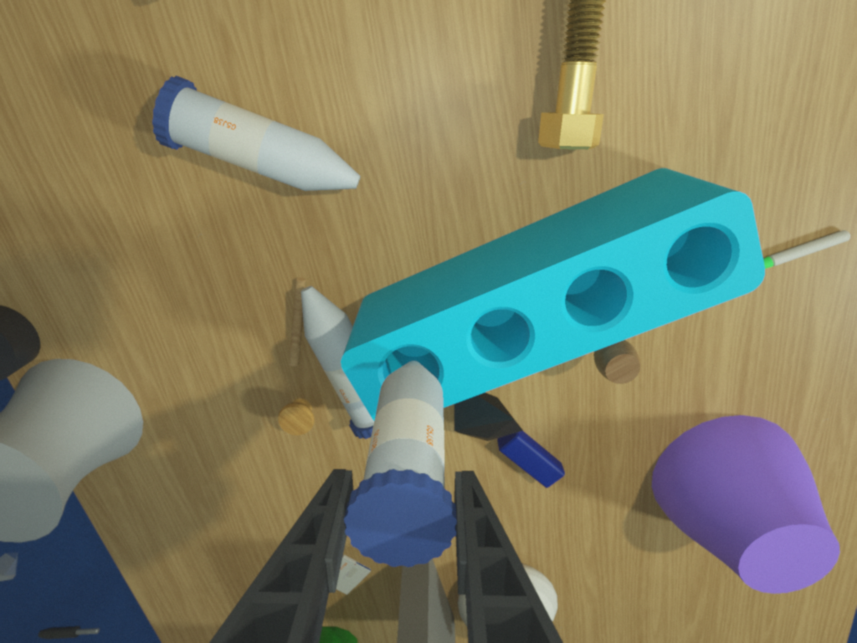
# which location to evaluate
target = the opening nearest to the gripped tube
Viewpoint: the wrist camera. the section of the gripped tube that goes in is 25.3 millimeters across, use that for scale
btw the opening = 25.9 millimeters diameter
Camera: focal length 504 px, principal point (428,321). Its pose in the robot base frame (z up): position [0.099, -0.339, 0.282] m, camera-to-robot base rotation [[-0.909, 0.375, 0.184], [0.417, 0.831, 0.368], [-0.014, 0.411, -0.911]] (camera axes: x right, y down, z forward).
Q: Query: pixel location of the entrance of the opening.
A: (410,373)

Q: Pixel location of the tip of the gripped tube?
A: (413,367)

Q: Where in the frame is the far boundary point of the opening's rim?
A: (408,397)

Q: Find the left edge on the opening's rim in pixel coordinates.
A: (382,371)

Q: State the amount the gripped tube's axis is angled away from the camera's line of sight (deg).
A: 30

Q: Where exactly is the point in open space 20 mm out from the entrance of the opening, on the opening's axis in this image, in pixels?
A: (408,398)

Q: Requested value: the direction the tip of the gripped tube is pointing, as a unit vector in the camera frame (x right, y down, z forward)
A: [0.01, -0.41, 0.91]

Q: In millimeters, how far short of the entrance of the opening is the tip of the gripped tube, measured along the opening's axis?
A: 2.4 mm

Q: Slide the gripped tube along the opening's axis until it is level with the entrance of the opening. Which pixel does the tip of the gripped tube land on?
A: (413,364)

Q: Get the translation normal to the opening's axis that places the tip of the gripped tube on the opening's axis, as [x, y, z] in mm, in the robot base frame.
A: [3.3, 3.7, 0.0]

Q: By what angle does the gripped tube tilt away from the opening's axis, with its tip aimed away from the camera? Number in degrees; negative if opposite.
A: 0

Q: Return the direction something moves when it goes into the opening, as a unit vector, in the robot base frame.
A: [0.00, 0.00, -1.00]

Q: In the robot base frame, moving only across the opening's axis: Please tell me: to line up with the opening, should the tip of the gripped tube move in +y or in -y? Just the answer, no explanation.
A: +y

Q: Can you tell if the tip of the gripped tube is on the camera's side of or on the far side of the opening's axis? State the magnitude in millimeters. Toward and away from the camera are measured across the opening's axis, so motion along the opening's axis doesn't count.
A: 4.9 mm to the camera's side

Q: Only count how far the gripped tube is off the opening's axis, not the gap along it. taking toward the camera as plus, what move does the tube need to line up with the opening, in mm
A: -4.9 mm
